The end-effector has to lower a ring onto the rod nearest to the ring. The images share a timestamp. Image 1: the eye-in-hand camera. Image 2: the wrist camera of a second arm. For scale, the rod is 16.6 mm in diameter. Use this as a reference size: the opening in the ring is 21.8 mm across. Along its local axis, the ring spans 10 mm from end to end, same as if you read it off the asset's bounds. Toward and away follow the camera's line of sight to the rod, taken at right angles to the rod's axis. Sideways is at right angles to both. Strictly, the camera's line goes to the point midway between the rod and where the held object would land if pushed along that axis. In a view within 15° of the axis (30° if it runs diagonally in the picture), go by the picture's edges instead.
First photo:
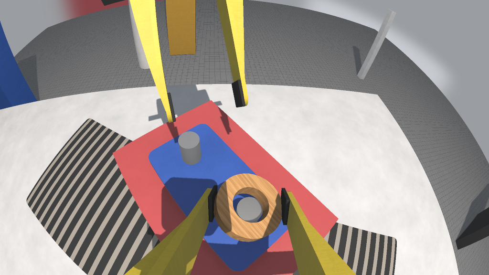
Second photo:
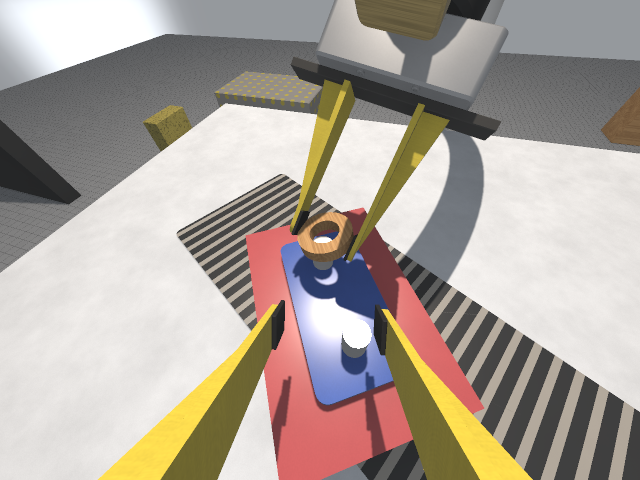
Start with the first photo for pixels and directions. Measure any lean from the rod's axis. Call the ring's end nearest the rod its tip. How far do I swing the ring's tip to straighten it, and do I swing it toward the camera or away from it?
6°, away from the camera
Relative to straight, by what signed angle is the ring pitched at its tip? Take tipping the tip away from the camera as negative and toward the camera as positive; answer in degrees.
+6°
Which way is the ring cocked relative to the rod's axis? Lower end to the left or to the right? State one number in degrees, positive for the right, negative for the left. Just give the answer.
-10
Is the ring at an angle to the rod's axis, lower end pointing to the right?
no
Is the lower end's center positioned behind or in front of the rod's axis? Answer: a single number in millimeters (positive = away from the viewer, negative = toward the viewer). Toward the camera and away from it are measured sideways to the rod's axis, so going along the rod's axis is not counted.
-3.0
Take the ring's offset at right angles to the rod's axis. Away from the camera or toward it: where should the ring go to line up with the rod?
Away from it
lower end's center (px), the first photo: [245, 209]
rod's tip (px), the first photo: [250, 209]
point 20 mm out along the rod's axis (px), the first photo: [255, 197]
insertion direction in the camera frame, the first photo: [-0.12, 0.62, 0.78]
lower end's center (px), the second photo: [327, 240]
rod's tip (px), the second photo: [322, 244]
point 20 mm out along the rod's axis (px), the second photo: [321, 226]
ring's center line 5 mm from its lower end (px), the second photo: [325, 235]
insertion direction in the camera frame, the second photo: [0.02, 0.62, 0.79]
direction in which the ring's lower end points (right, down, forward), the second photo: [0.21, 0.65, 0.73]
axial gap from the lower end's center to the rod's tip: 4.3 mm
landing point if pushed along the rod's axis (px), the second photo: [327, 243]
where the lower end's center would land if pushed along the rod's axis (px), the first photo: [245, 211]
